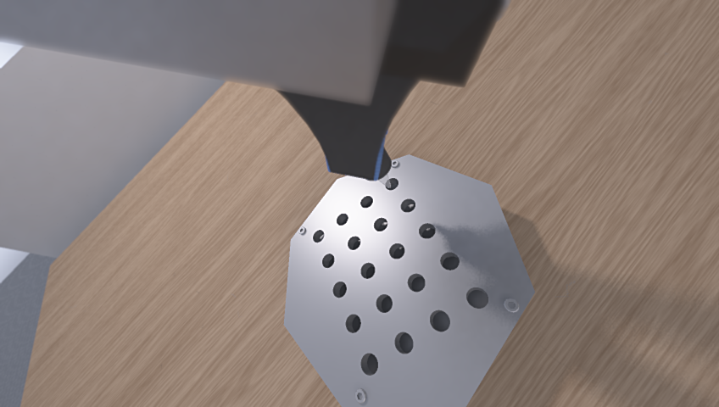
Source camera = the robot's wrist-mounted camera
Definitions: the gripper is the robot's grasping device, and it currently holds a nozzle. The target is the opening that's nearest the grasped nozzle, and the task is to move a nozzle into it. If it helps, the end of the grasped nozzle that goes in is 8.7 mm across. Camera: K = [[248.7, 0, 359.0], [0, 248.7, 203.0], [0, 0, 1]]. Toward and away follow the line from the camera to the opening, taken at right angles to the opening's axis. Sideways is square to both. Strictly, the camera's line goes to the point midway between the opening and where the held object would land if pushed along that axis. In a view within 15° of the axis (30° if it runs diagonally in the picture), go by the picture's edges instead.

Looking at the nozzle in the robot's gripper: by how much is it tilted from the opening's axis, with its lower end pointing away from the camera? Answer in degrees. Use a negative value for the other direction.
0
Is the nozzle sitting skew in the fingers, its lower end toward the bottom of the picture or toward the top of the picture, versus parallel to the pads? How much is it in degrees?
0 degrees
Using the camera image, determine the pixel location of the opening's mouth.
(408, 205)
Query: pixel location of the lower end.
(389, 186)
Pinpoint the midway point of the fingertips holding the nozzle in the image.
(360, 146)
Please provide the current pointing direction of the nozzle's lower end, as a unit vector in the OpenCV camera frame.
[0.43, 0.44, 0.79]
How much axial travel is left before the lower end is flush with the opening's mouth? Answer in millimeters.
25.5 mm
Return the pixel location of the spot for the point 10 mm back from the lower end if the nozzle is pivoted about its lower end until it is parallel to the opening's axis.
(382, 176)
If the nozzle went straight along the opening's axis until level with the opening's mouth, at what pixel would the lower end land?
(403, 207)
